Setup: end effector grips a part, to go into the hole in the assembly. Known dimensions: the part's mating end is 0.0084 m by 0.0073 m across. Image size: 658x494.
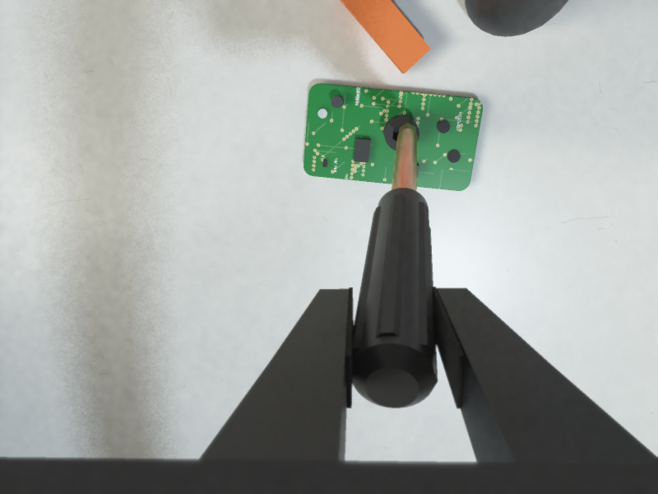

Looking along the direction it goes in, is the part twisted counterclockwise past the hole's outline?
Yes.

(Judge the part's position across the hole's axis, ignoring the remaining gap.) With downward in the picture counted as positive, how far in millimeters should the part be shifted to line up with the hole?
+1.7 mm

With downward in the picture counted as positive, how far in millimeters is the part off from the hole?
-1.7 mm

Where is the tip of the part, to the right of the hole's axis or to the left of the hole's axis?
right

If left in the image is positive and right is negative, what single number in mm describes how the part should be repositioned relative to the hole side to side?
+2.2 mm

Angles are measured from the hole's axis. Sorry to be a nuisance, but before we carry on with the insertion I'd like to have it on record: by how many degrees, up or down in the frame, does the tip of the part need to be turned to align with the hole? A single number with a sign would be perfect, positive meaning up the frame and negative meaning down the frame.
-10°

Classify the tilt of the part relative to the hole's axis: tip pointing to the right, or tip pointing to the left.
right

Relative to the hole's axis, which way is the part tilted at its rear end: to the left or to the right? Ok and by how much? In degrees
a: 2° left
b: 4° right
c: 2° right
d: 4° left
d

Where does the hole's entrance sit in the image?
[401, 134]

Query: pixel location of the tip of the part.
[407, 131]

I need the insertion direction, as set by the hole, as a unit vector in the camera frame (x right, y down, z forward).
[0.07, -0.31, 0.95]

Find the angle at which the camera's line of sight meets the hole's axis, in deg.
7

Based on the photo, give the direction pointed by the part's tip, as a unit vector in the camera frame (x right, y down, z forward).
[0.15, -0.47, 0.87]

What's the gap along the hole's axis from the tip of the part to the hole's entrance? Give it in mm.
Can't tell exactly when looking along the axis: about 0 to 15 mm. A look from the side would help.

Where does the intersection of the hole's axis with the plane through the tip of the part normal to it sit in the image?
[402, 135]

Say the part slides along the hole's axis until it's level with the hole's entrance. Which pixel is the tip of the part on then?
[406, 130]
